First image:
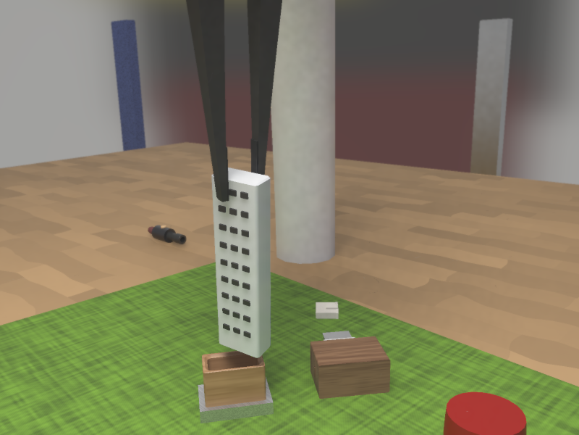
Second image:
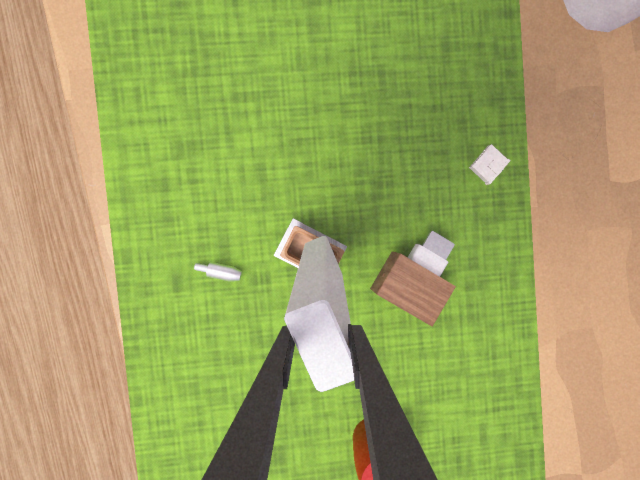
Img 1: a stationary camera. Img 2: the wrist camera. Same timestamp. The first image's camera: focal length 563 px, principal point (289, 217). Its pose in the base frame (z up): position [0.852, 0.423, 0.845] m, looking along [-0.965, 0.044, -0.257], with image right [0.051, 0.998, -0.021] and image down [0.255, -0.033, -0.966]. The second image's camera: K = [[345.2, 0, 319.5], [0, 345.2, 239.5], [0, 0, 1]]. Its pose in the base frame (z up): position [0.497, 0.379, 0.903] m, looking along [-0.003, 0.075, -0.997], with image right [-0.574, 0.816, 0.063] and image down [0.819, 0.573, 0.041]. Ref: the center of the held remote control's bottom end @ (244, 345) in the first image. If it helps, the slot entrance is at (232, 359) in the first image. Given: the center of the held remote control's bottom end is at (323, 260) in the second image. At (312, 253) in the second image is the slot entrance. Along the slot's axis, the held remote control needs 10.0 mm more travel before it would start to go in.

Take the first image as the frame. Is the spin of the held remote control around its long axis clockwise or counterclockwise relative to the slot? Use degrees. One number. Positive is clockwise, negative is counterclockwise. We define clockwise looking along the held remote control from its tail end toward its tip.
+40
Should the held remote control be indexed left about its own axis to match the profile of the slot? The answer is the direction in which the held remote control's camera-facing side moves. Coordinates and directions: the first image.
No
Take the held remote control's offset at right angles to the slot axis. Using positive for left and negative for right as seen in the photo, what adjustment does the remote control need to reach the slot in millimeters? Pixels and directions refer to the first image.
+8.4 mm
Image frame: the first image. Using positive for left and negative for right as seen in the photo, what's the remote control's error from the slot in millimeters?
-8.4 mm
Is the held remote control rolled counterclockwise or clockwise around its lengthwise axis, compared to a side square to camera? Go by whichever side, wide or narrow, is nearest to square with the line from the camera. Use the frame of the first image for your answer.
Clockwise
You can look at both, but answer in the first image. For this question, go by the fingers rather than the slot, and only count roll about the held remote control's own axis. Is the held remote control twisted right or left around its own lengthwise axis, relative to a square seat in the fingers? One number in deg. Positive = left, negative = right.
-21
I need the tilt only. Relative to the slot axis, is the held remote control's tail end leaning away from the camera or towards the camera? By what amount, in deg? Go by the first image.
Towards, 10°
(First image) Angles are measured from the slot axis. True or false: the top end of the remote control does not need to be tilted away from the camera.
False
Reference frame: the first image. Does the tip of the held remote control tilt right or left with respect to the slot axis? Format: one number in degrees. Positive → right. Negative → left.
-1
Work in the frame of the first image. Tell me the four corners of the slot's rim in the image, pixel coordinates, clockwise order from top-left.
(206, 356), (255, 350), (259, 363), (208, 369)
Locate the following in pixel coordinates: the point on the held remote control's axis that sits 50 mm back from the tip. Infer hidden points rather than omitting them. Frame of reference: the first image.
(243, 280)
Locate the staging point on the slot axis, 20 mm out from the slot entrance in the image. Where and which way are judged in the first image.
(231, 332)
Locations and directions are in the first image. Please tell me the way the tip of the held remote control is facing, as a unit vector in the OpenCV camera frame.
[-0.01, 0.91, 0.42]
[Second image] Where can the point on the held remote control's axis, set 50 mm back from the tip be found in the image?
(323, 283)
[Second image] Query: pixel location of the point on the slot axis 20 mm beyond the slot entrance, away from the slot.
(313, 255)
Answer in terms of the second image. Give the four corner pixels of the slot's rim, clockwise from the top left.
(296, 231), (338, 252), (327, 275), (285, 254)
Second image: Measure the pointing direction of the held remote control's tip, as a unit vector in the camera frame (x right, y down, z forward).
[0.01, -0.19, 0.98]
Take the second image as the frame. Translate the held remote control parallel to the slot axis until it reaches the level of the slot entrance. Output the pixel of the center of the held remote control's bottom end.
(322, 258)
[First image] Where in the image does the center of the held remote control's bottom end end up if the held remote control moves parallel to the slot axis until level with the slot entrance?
(245, 358)
